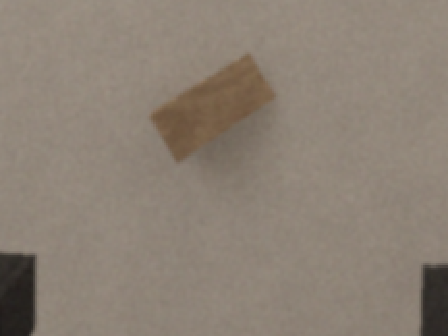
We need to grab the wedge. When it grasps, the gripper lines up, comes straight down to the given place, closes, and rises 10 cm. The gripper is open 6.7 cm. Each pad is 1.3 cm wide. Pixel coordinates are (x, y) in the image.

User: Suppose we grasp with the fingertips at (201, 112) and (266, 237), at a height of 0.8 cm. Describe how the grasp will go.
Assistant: A finger hits the wedge on the way in.
